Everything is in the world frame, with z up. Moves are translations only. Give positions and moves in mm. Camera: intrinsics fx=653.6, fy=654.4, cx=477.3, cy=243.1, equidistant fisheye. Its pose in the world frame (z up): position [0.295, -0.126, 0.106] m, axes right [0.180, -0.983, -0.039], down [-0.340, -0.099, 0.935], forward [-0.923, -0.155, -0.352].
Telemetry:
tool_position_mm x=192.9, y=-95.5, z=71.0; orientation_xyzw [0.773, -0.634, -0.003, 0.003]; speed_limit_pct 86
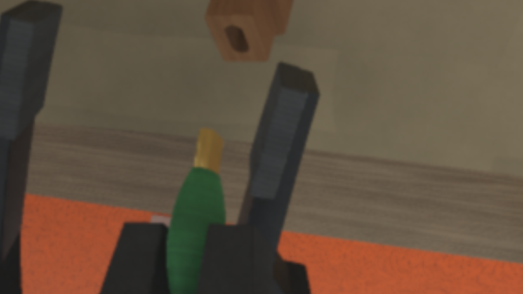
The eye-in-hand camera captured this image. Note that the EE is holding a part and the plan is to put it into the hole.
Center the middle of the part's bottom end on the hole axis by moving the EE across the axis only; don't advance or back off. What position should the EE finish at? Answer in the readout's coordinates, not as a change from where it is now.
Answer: x=192.9, y=-95.5, z=71.0

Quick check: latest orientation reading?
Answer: [0.773, -0.634, -0.003, 0.003]

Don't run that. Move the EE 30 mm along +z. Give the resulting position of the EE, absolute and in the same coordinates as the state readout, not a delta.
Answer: x=192.9, y=-95.5, z=101.0
